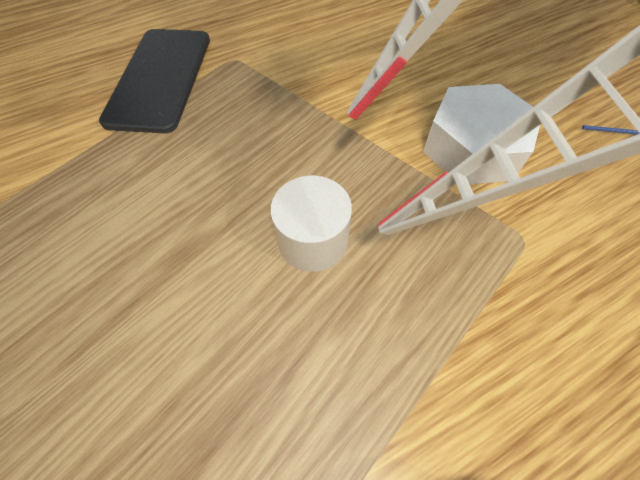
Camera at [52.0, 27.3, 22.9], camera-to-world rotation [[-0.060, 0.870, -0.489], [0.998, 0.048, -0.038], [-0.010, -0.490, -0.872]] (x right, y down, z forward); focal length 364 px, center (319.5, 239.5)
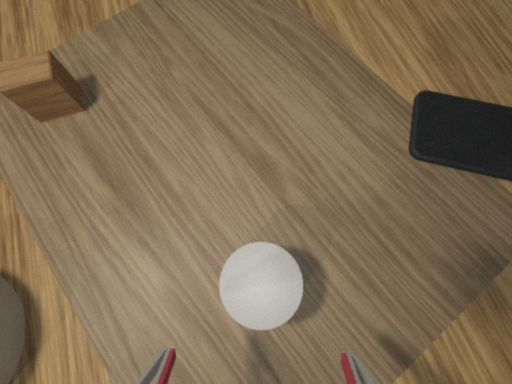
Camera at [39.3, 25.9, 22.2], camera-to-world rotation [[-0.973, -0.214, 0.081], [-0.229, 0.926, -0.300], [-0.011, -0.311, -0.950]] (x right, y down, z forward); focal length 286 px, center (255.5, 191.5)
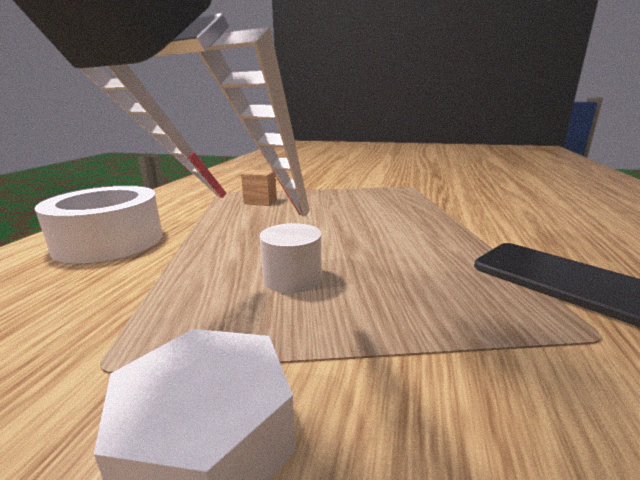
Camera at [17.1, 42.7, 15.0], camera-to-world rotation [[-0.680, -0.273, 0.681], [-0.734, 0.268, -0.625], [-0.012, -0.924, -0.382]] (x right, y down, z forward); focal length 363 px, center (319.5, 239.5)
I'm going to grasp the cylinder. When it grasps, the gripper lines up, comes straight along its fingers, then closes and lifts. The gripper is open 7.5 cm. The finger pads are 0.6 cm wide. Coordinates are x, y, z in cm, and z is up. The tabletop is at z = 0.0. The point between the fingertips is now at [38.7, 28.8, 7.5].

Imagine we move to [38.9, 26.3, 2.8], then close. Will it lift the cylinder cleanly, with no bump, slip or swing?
Yes

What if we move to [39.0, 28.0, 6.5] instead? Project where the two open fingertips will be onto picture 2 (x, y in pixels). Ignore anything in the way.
[180, 329] and [330, 333]

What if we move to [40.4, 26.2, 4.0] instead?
[178, 286] and [302, 289]

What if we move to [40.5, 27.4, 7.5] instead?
[148, 310] and [305, 314]
